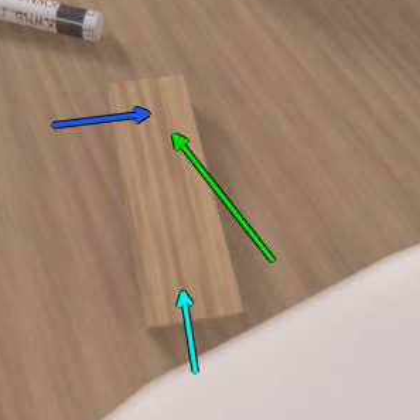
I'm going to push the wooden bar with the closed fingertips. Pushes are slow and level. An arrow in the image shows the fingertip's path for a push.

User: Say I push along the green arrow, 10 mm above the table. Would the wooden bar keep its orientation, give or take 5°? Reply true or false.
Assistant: false
